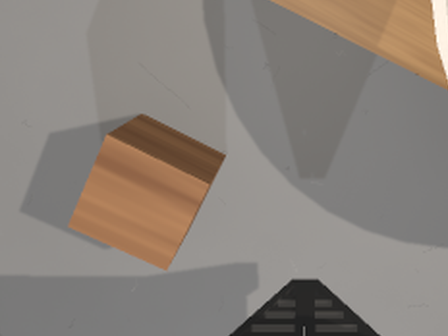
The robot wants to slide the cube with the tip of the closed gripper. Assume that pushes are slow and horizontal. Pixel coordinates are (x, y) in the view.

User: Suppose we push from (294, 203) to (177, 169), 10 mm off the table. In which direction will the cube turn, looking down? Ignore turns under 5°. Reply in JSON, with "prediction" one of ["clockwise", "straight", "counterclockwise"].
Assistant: {"prediction": "counterclockwise"}
